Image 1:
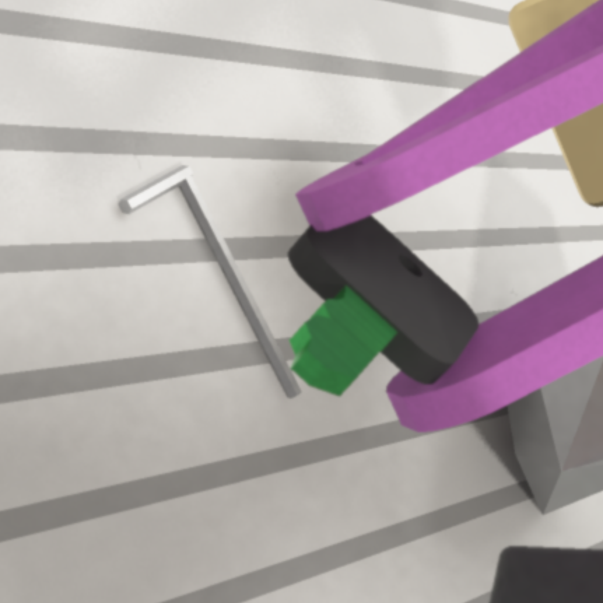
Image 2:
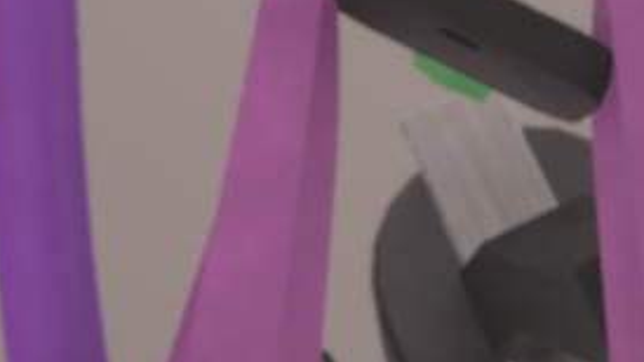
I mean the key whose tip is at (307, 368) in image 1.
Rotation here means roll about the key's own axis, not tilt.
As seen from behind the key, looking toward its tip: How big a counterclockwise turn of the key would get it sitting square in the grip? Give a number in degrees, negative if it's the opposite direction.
25.5
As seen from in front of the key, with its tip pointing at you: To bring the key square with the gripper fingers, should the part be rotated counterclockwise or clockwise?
Clockwise
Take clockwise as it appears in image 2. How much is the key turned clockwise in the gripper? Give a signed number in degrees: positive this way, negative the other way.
25.5
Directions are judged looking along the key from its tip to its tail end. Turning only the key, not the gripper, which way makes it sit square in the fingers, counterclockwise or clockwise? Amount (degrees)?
Clockwise, 25.5°
